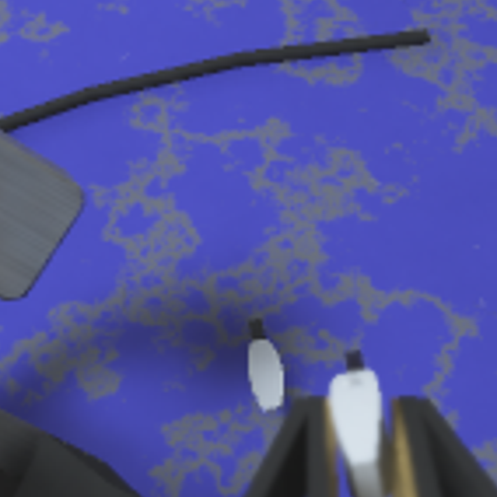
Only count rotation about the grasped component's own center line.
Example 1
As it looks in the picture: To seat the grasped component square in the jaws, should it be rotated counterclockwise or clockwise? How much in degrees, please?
10 deg clockwise
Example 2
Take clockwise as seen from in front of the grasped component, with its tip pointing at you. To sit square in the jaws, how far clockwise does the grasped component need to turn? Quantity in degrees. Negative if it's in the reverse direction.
-10
